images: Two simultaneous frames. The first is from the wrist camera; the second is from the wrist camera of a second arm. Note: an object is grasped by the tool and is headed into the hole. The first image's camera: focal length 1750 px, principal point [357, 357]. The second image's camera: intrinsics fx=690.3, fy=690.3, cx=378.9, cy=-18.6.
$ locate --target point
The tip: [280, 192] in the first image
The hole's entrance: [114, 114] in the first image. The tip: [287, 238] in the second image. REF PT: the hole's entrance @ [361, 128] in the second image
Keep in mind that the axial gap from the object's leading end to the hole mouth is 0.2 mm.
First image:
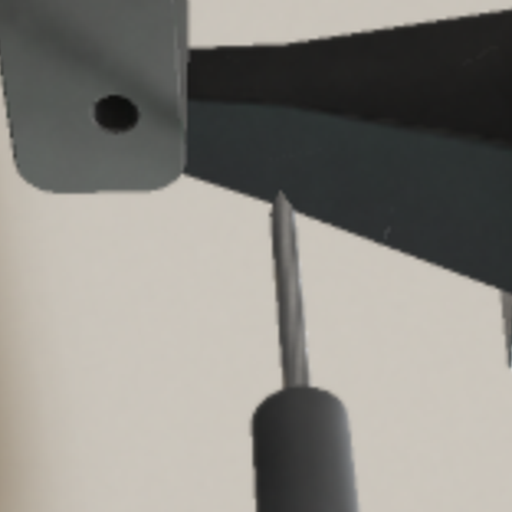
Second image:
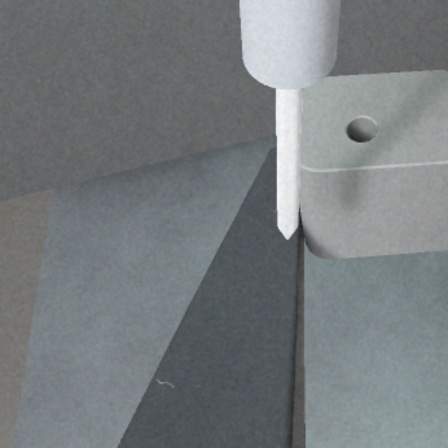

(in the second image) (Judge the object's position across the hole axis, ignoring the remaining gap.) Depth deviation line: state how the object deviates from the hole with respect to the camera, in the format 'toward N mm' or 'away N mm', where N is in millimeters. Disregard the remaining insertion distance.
toward 16 mm
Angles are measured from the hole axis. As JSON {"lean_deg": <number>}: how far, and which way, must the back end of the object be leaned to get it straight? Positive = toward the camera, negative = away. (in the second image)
{"lean_deg": -2}
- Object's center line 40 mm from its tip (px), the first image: [302, 449]
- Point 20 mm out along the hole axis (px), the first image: [105, 246]
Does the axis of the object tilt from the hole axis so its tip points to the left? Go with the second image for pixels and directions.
Yes
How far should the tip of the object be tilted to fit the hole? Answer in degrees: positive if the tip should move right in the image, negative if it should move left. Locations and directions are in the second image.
+5°
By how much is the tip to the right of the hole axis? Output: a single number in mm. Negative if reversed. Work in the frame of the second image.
-12
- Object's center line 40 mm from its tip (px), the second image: [290, 27]
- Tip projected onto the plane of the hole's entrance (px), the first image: [280, 191]
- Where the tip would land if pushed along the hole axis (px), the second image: [287, 238]
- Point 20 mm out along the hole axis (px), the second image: [358, 35]
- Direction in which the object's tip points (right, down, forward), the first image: [-0.08, -0.64, 0.76]
